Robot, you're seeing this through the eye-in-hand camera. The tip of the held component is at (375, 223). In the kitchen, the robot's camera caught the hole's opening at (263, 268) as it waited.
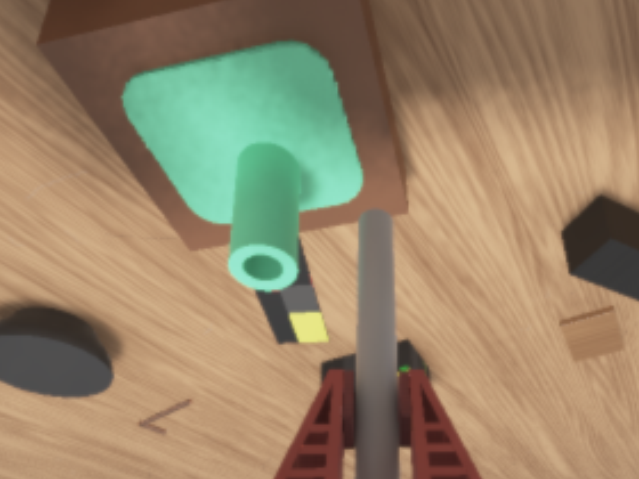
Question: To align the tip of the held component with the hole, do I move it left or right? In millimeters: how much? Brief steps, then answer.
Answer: Tip at (375, 223), hole at (263, 268)
Gap along the axis ≈ 1.5 mm
Pushed straight in, it lands at (375, 219)
Its miss has a component of 111.8 px right
Scale that way ≈ 3.66 px/mm
Offset = 111.8 / 3.66 = 30.5 mm
Final answer: 30.5 mm left

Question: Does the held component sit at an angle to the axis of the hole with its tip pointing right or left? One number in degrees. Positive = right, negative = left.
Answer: 2

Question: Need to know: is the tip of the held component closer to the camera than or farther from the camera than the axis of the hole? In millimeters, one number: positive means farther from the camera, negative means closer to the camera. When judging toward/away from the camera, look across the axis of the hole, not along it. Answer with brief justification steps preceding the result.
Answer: Tip at (375, 223), hole at (263, 268)
Gap along the axis ≈ 1.5 mm
Pushed straight in, it lands at (375, 219)
Its miss has a component of 56.7 px closer to the camera
Scale that way ≈ 2.56 px/mm
Offset = 56.7 / 2.56 = 22.1 mm
Final answer: -22.1

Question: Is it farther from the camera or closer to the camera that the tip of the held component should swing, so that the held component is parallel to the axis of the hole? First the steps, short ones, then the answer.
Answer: Tip at (375, 223)
50 mm back along its center line: (376, 379)
If it were straight, that would be at (382, 390)
The difference has a component of 10.3 px closer to the camera
At about 2.24 px/mm, that's 10.3 / 2.24 = 4.6 mm
Its rear end leans asin(4.6 / 50) = 5° that way, so its tip points farther from the camera
Final answer: closer
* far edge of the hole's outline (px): (264, 281)
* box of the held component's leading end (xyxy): [358, 208, 393, 237]
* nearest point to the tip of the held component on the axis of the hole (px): (263, 273)
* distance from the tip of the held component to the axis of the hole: 37.7 mm
